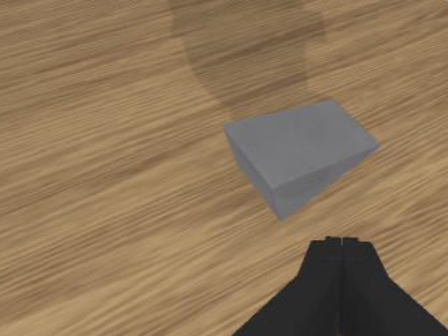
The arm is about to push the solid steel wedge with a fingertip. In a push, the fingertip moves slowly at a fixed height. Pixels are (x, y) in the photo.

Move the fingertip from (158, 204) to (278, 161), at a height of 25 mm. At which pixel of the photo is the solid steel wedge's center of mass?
(293, 153)

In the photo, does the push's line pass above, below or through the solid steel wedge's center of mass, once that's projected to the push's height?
Below it

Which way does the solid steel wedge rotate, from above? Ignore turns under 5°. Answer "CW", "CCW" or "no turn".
CCW
